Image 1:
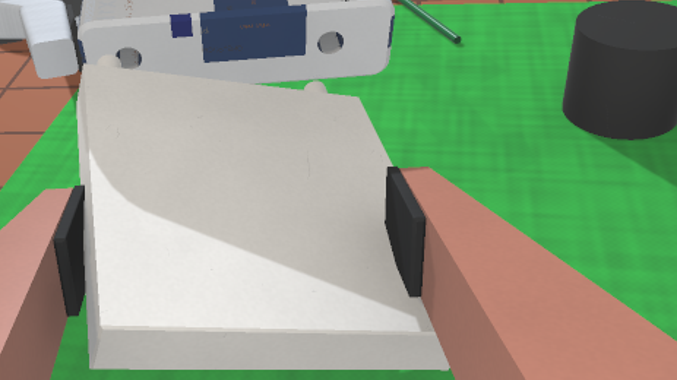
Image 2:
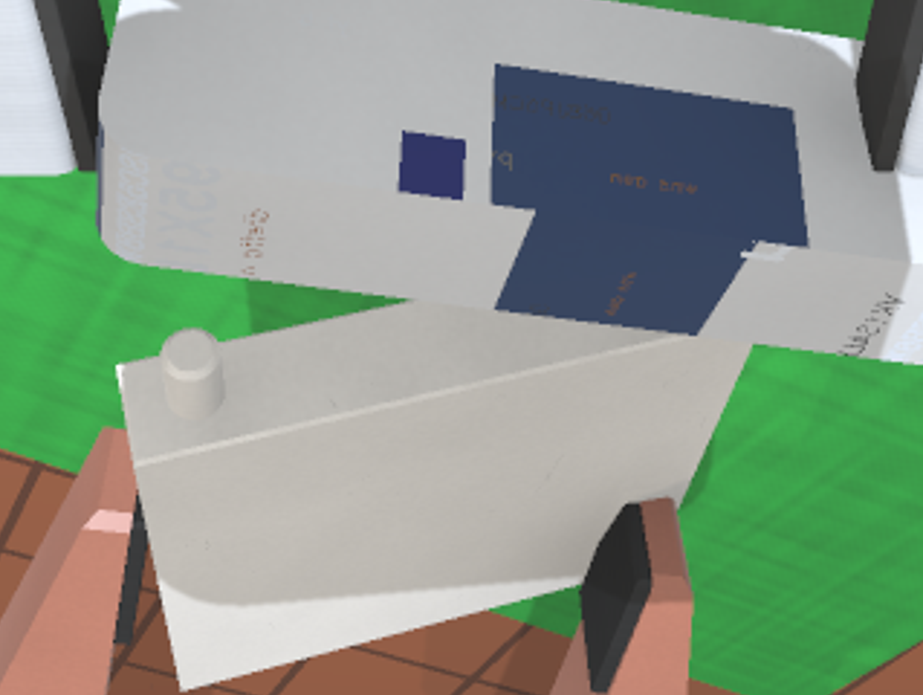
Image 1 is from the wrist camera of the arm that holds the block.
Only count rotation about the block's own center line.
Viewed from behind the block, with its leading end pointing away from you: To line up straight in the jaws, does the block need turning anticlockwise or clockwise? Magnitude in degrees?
18° anticlockwise

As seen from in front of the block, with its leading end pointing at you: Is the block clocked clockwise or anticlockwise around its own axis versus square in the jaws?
anticlockwise
